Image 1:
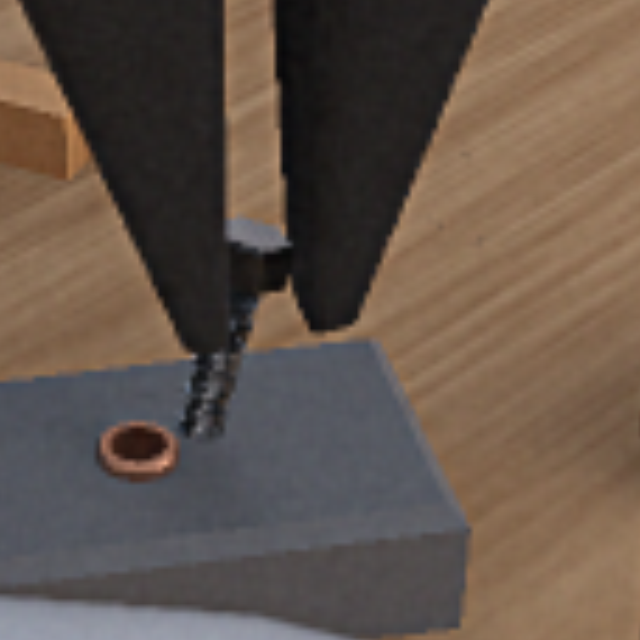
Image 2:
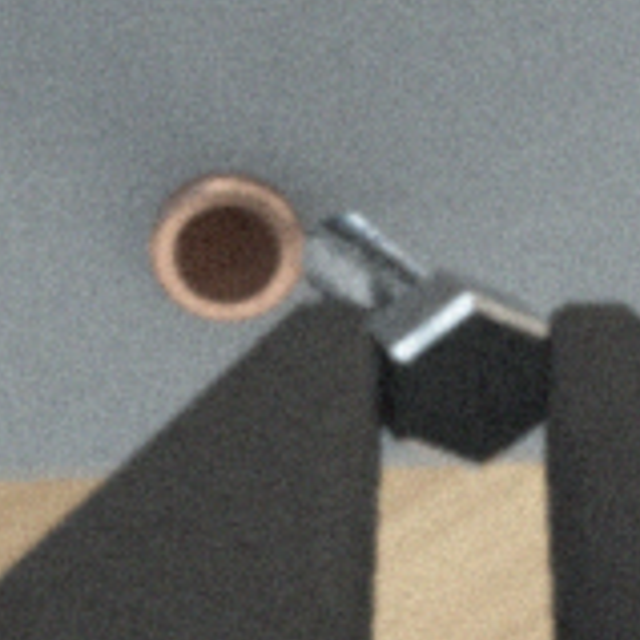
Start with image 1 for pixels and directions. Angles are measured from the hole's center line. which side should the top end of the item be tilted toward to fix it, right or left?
left
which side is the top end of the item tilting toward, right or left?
right
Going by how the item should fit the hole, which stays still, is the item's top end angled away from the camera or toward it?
The top end is angled 10 degrees away from the camera.
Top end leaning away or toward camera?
away
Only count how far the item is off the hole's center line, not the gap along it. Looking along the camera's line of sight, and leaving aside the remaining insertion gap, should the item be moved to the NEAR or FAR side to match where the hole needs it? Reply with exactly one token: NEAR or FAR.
NEAR
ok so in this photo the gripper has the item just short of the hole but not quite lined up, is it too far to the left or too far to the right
too far to the right
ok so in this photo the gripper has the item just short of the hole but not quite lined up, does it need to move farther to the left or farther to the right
farther to the left
